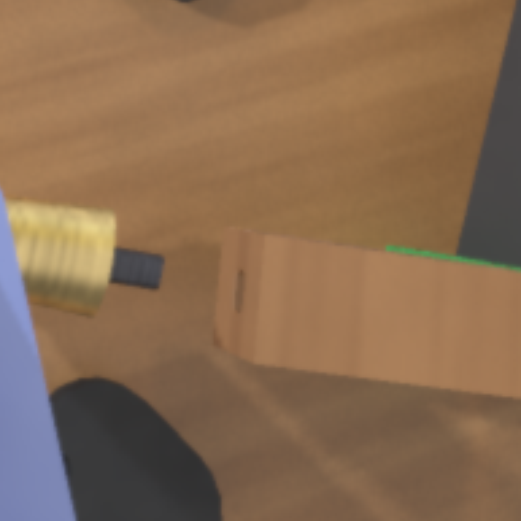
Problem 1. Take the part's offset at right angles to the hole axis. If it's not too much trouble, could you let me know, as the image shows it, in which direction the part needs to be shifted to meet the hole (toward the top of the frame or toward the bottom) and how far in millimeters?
Toward the bottom of the frame, 0.7 mm
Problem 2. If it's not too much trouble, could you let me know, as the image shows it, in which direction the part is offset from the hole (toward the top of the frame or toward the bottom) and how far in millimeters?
Toward the top of the frame, 0.7 mm
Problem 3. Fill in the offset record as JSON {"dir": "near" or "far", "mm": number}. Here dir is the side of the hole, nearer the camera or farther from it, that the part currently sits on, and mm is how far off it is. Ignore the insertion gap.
{"dir": "far", "mm": 3.3}
